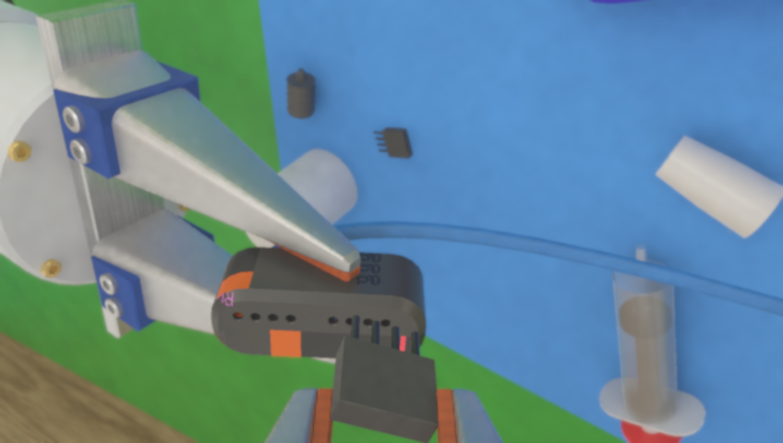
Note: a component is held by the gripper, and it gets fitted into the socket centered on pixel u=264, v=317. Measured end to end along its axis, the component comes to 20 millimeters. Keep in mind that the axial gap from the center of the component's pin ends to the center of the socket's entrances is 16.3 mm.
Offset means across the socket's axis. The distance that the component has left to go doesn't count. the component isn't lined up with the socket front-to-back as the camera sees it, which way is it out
forward, toward the camera

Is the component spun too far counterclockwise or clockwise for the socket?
Clockwise

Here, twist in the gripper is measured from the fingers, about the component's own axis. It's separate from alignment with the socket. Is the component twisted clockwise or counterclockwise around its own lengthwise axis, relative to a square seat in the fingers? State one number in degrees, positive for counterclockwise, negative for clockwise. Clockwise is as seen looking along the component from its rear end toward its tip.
-20

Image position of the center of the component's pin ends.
[385, 326]

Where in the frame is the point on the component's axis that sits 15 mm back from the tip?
[385, 394]

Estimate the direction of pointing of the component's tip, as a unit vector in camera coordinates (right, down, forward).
[0.00, -0.54, 0.84]

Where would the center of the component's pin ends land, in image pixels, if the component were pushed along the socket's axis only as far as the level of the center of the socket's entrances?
[386, 268]

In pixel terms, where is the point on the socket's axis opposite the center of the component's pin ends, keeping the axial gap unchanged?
[249, 378]
